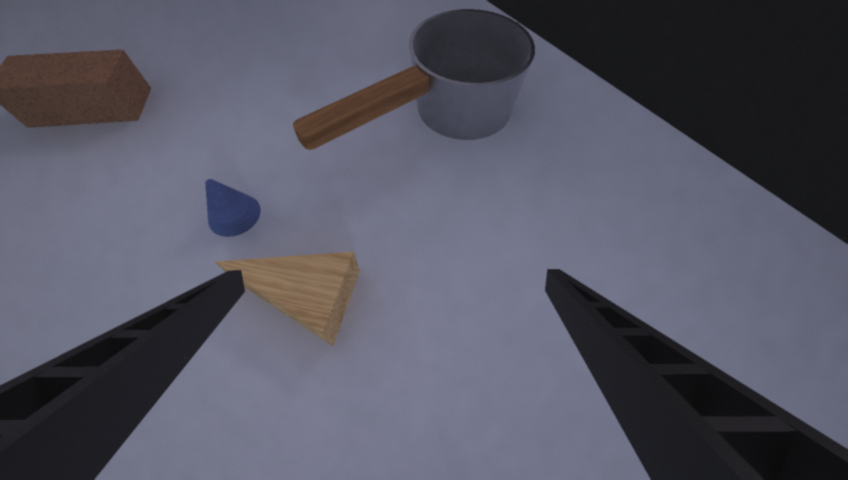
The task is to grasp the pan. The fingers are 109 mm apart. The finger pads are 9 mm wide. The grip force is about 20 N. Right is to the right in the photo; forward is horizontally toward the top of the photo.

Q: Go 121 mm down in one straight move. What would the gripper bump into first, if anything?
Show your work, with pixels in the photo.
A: Path of the gripper's tip: [394, 280] to [407, 358]
Height above the table: 148 mm to 27 mm
Nothing is in the way.
Answer: Nothing
